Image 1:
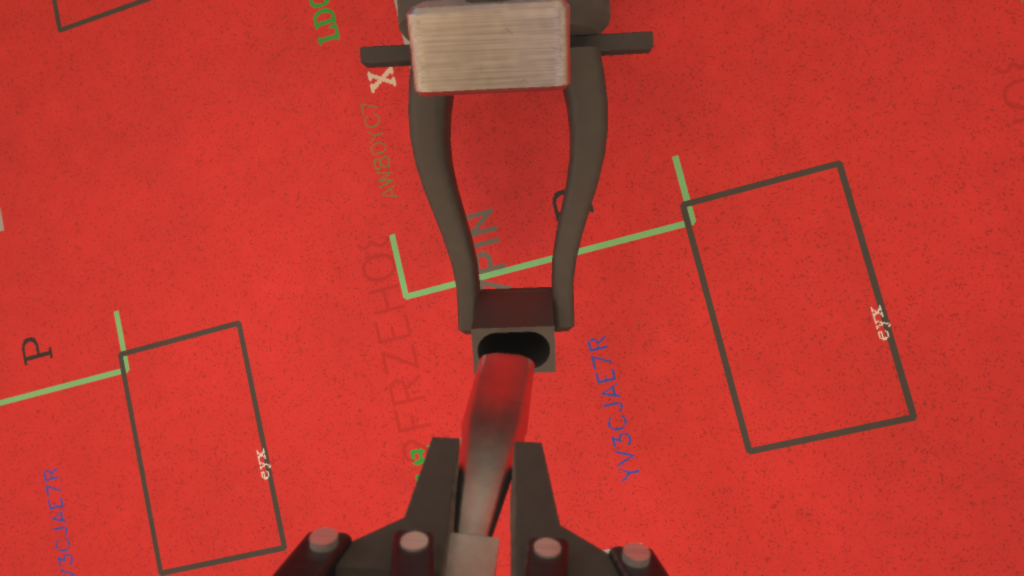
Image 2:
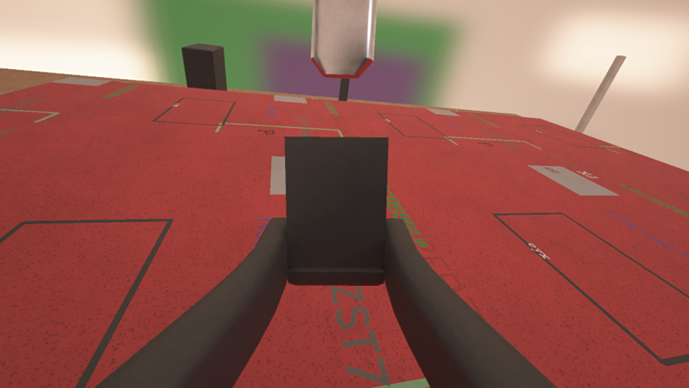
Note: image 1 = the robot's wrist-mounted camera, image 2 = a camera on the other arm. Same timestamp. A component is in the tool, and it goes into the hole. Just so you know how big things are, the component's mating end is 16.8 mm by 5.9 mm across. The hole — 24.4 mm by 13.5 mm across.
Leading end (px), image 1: (508, 358)
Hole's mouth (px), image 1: (513, 350)
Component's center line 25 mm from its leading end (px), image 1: (499, 399)
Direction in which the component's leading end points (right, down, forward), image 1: [0.08, -0.35, 0.93]
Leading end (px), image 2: (340, 76)
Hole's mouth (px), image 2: (337, 138)
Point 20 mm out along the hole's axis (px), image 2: (337, 66)
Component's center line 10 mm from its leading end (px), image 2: (343, 37)
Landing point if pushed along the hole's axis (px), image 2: (340, 137)
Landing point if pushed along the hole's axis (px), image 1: (510, 338)
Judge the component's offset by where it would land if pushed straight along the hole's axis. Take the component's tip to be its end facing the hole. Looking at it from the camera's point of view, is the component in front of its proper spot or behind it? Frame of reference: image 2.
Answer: front
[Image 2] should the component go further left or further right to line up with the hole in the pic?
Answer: further left
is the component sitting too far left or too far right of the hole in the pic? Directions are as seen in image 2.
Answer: too far right
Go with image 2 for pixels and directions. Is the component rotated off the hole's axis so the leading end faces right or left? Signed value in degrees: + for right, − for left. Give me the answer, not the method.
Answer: -3
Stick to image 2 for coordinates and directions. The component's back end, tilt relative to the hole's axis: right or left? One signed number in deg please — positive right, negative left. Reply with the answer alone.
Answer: 3
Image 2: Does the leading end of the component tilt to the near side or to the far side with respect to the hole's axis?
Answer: Near side
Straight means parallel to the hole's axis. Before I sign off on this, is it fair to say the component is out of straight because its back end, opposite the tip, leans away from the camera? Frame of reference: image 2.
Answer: Yes
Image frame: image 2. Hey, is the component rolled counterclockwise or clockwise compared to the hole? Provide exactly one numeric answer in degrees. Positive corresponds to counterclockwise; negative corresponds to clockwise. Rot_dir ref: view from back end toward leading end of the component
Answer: -6
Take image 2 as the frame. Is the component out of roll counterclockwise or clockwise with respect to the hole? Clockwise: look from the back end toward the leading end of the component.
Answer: Clockwise
